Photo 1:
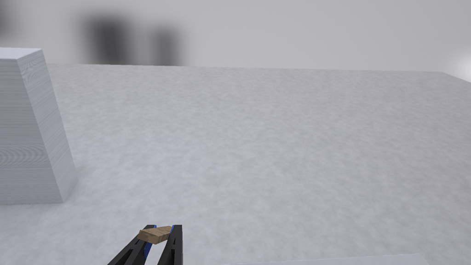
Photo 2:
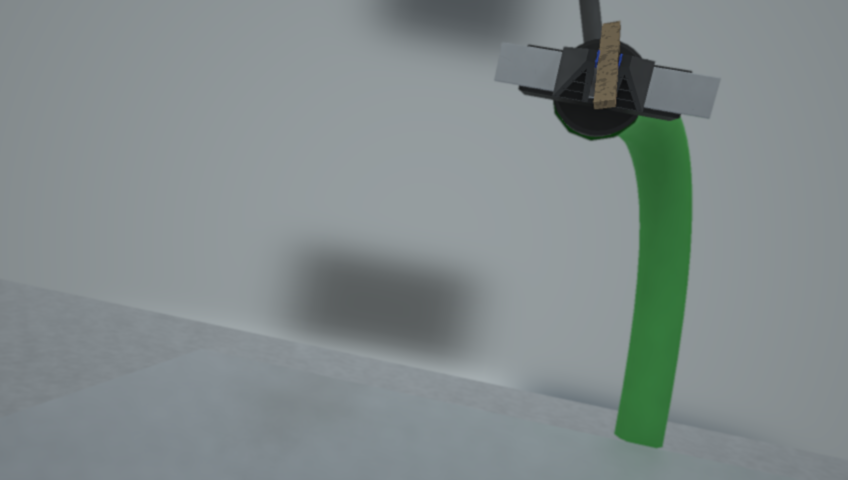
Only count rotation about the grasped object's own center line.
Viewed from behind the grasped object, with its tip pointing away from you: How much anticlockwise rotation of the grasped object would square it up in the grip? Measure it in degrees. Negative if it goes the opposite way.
+18
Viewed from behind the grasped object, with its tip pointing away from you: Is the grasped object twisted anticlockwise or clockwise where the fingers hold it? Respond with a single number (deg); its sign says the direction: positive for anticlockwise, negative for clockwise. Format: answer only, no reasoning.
-18
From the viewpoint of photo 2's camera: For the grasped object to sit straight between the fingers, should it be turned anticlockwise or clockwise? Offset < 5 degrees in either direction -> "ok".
Clockwise
